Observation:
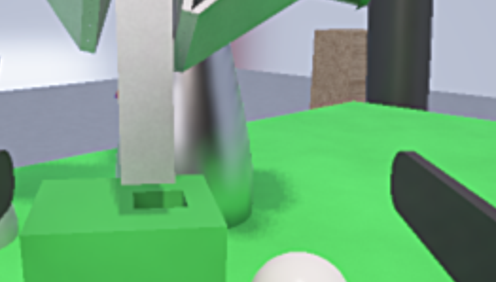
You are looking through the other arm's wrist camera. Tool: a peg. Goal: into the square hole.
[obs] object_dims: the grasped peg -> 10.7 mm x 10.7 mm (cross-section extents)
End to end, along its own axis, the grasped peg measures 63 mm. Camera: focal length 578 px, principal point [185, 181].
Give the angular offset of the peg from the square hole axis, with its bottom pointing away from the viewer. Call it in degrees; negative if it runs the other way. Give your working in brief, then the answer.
If it were straight, the peg would be seen about 73° from end-on
It's seen about 80° from end-on
Its tail end leans 80 - 73 = 7° away from the viewer, so its bottom points toward the viewer
Final answer: -7

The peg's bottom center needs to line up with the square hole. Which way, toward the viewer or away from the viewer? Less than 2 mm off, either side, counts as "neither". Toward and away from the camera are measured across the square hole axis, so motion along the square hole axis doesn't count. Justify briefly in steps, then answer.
Bottom at [147, 179], square hole at [159, 199]
Gap along the axis ≈ 8.4 mm
Pushed straight in, it lands at [148, 217]
Its miss has a component of 17.5 px toward the viewer
Scale that way ≈ 1.53 px/mm
Offset = 17.5 / 1.53 = 11.4 mm
Final answer: away

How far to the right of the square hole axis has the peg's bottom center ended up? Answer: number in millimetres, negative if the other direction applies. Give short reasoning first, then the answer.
Bottom at [147, 179], square hole at [159, 199]
Gap along the axis ≈ 8.4 mm
Pushed straight in, it lands at [148, 217]
Its miss has a component of 11.1 px to the left
Scale that way ≈ 4.5 px/mm
Offset = 11.1 / 4.5 = 2.5 mm
Final answer: -2.5

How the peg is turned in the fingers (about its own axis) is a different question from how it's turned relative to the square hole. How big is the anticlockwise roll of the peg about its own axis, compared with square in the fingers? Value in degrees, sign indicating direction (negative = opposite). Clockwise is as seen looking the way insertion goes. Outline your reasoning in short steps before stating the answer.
Across its bottom, its midline runs from [122, 179] to [173, 178]
Square in the fingers, that would run from [122, 179] to [173, 178]
So it's rolled about 0°
Final answer: 0

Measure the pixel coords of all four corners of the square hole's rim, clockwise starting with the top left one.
[132, 192], [182, 190], [188, 207], [133, 209]

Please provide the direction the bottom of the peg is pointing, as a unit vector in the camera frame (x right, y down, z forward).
[0.01, 0.98, 0.18]

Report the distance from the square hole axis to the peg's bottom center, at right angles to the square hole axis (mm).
11.7 mm
